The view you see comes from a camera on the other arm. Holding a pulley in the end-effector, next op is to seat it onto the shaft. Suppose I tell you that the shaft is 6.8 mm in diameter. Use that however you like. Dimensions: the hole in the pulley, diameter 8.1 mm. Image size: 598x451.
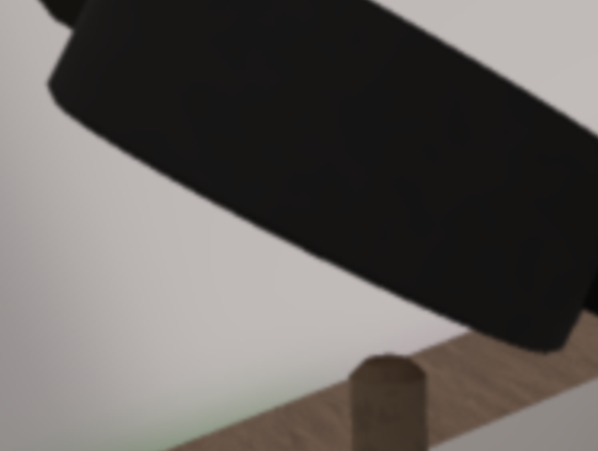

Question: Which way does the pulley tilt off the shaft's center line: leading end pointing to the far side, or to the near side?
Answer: near side

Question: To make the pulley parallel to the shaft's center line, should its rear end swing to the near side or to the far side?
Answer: near side

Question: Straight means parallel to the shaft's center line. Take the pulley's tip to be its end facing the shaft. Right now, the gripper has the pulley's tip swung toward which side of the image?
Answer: Left

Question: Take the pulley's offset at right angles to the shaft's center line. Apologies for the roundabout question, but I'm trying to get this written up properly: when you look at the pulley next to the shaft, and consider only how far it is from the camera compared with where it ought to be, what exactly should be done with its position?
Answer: Move it farther from the camera

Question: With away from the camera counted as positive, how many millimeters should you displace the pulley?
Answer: 3.7 mm
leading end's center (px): x=317, y=229
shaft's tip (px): x=387, y=360
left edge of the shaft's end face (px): x=363, y=361
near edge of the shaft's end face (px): x=388, y=367
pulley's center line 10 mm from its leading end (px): x=372, y=124
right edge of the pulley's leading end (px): x=555, y=351
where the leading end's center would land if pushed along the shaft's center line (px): x=324, y=374
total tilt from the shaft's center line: 29°
